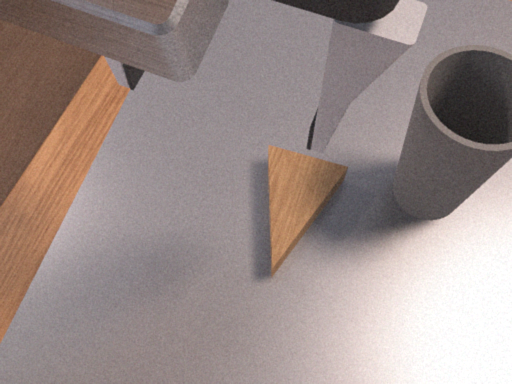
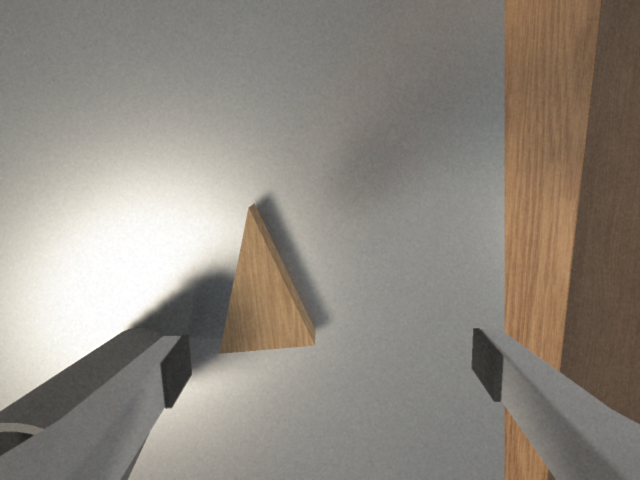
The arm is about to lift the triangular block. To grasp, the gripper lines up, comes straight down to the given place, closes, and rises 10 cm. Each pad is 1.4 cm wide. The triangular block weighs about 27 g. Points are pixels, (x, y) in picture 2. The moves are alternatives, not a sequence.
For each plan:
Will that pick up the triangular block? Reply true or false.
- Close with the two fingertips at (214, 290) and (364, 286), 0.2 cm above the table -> true
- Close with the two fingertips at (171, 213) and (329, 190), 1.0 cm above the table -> true
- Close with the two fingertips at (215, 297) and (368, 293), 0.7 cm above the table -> true
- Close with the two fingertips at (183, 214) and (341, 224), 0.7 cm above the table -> true
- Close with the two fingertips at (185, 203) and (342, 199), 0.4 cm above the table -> true
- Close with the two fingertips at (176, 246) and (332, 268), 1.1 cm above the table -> true
